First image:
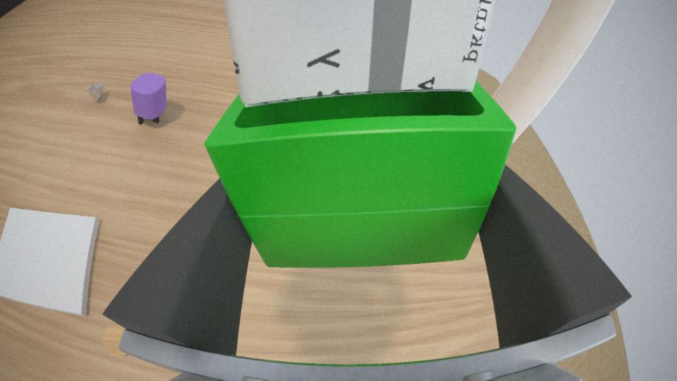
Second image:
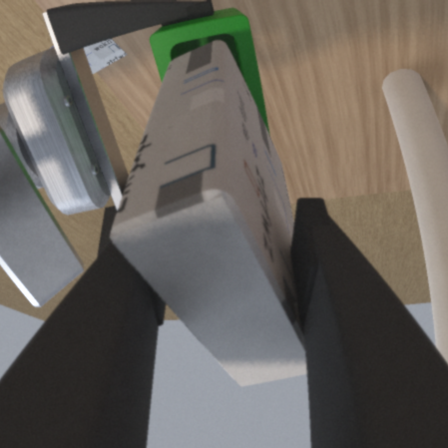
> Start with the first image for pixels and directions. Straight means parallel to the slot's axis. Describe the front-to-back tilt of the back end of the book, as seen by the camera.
Leaning toward the camera
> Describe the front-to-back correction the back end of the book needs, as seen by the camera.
Leaning away from the camera
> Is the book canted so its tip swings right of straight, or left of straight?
Left
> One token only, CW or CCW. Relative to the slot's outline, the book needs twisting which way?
CW
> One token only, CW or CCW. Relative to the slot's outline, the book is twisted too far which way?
CCW
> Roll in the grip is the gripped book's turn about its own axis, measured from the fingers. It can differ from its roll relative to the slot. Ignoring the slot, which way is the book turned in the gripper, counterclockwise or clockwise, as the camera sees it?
It's turned counterclockwise in the gripper.
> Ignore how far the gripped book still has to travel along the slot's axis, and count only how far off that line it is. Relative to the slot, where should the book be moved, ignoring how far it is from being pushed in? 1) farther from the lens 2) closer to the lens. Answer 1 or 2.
2
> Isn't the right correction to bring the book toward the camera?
Yes
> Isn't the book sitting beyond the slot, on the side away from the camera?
Yes
